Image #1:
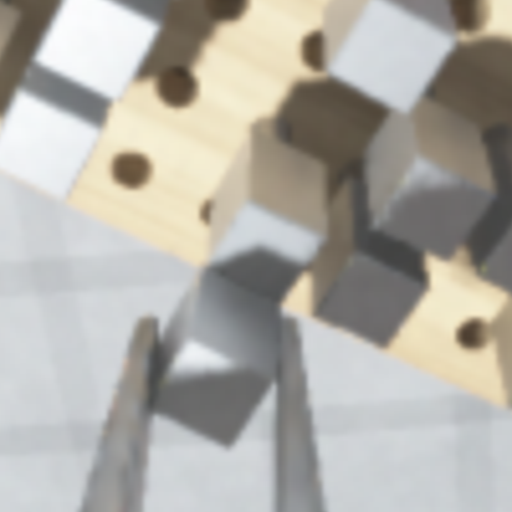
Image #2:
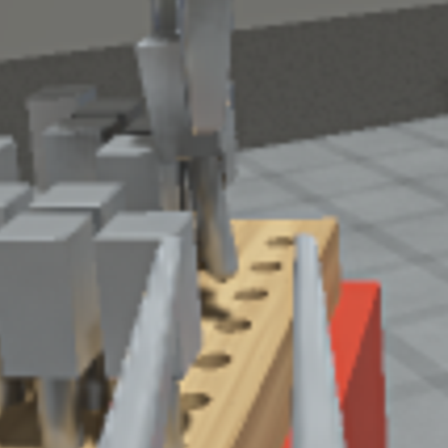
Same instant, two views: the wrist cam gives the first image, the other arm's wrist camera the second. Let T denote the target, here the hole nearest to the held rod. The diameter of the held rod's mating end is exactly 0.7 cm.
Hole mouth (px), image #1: x=221, y=213
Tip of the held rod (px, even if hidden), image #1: x=232, y=238
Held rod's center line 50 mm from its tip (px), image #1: x=211, y=385
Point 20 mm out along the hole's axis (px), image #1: x=215, y=274
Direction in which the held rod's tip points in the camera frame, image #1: [0.01, -0.33, 0.94]
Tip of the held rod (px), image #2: x=225, y=280
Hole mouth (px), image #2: x=232, y=325
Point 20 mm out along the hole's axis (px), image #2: x=226, y=232
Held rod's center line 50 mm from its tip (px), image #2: x=177, y=46
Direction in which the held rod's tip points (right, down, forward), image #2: [0.17, 0.95, 0.25]
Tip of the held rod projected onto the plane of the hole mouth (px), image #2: x=228, y=322
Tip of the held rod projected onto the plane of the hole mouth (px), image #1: x=234, y=212
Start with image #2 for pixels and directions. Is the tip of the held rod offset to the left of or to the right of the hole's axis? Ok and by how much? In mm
Left, 0.8 mm
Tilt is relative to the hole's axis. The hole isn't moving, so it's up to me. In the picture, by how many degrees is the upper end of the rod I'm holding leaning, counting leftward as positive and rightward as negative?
7°
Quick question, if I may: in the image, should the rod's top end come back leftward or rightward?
It should come back 7° rightward.
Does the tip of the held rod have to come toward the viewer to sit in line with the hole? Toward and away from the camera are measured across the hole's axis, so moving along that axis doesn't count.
Yes
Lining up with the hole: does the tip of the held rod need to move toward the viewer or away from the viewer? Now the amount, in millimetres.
Toward, 2.1 mm
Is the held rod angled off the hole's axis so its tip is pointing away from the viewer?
Yes
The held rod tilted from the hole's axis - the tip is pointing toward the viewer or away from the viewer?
Away
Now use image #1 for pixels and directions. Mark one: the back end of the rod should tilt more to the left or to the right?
right
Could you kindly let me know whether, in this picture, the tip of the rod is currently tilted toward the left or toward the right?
The tip is tilted toward the right.
